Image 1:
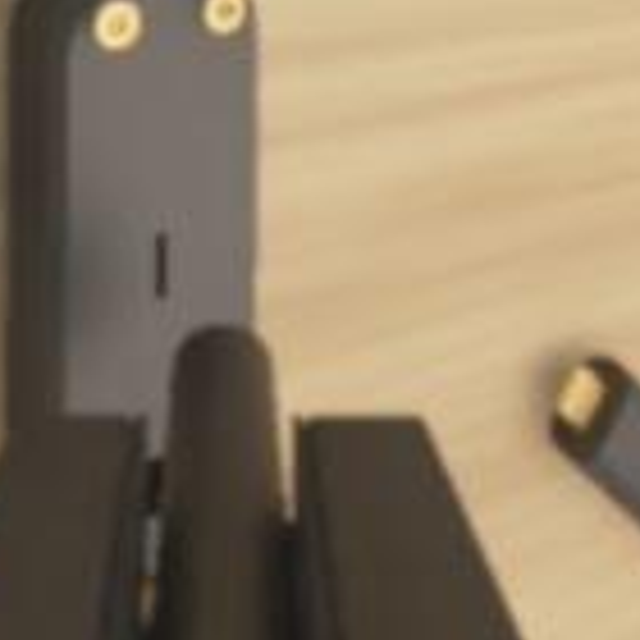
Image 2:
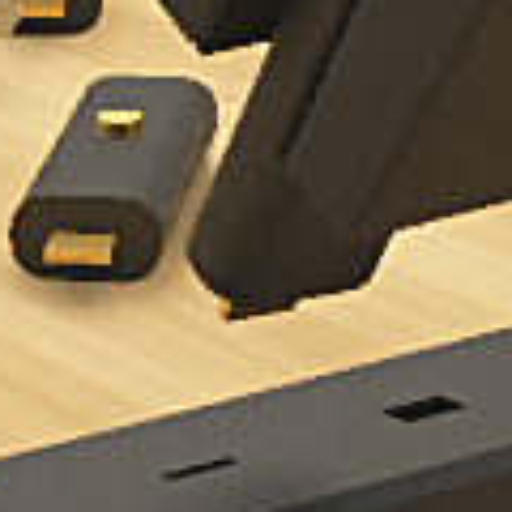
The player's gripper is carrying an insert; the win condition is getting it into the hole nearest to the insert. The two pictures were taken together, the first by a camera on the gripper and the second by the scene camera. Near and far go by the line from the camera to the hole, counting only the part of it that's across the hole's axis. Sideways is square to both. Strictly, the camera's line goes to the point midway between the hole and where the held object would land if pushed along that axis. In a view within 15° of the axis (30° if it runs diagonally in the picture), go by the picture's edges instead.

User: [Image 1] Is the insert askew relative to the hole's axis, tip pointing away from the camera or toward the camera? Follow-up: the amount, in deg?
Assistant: away, 23 degrees
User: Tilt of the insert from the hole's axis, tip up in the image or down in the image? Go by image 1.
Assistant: up
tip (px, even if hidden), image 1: (219, 374)
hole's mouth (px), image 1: (160, 266)
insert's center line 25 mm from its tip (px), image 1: (219, 624)
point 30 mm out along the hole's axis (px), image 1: (385, 461)
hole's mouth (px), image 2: (200, 469)
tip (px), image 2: (255, 312)
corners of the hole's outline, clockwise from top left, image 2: (159, 475), (229, 457), (240, 462), (169, 481)
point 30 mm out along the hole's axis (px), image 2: (201, 29)
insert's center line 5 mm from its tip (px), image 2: (278, 260)
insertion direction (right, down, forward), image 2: [0.03, 0.94, 0.35]
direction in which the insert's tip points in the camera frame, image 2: [-0.23, 0.65, 0.72]
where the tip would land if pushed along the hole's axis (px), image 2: (253, 455)
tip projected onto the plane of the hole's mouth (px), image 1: (158, 316)
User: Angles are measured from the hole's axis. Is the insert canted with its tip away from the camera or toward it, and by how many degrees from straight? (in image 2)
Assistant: Tip away from the camera, 26°
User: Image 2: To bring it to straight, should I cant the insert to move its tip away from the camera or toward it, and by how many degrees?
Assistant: Tip toward the camera, 26°
